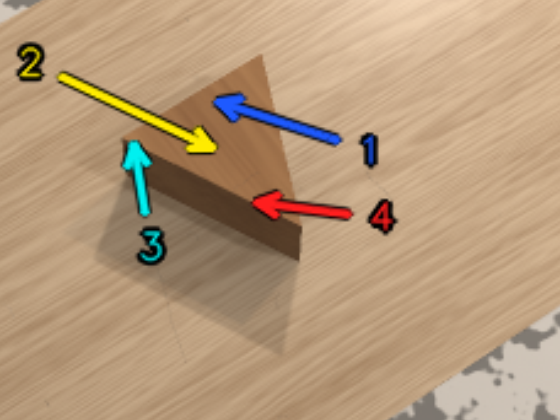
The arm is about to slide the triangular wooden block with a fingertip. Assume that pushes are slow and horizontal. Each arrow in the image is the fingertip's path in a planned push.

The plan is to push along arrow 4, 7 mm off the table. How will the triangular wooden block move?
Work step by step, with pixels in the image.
The push goes from (347, 214) to (257, 202).
In the image, it goes mostly left.
The center of mass is at (228, 157). Projected to the push's height, it's at (228, 166).
The push's line passes below the center of mass.
Pushing left, below the center of mass, turns it clockwise.
Answer: It slides, and turns clockwise by about 30° (seen from above).
